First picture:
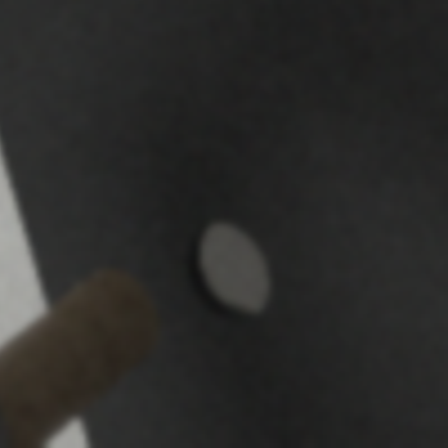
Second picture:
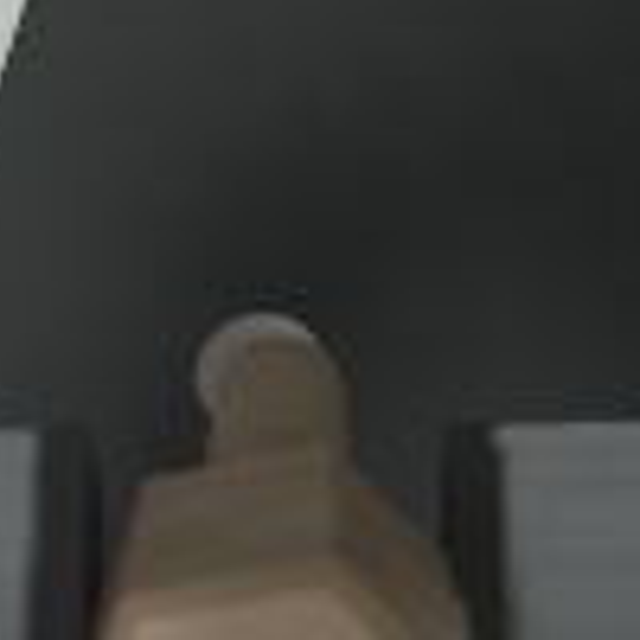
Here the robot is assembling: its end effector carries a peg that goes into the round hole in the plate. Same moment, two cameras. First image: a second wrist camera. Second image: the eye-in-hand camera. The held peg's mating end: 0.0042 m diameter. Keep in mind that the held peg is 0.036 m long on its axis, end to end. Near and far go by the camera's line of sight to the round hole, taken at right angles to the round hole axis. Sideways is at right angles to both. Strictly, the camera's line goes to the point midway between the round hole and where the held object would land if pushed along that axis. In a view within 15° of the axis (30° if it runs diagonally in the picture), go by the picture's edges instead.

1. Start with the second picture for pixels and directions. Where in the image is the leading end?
(280, 394)
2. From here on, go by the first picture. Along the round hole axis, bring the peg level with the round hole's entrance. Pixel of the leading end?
(221, 263)
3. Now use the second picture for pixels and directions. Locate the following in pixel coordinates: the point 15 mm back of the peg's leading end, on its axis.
(276, 510)
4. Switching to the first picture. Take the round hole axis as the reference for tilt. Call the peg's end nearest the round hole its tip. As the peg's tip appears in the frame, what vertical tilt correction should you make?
Tip tilted down
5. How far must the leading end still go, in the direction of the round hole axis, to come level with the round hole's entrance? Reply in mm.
10.3 mm
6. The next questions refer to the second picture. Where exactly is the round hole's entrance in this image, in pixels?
(262, 377)
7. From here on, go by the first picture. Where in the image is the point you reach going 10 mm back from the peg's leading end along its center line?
(9, 405)
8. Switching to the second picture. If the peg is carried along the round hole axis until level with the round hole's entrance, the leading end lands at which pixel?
(263, 364)
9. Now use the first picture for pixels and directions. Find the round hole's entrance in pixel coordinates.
(226, 272)
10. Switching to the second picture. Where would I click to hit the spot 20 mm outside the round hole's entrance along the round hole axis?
(299, 445)
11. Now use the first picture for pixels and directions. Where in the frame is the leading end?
(121, 313)
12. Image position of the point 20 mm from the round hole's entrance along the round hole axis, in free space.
(13, 382)
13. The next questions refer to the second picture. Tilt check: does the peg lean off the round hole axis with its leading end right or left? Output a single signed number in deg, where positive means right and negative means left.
4
